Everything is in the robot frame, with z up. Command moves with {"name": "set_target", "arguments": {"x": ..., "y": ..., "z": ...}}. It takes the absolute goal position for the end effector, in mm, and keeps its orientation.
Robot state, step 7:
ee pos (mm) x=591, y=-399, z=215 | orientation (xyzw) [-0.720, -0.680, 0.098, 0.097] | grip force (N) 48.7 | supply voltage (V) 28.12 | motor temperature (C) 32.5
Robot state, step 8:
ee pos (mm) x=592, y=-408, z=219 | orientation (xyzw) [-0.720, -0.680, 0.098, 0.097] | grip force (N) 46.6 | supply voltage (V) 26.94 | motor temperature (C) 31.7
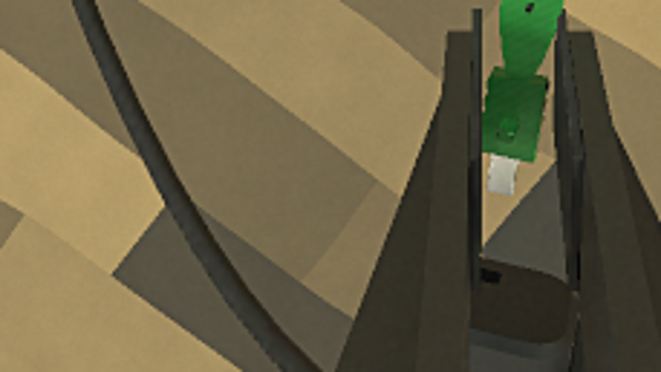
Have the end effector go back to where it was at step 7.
{"name": "set_target", "arguments": {"x": 591, "y": -399, "z": 215}}
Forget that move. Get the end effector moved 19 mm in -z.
{"name": "set_target", "arguments": {"x": 592, "y": -408, "z": 200}}
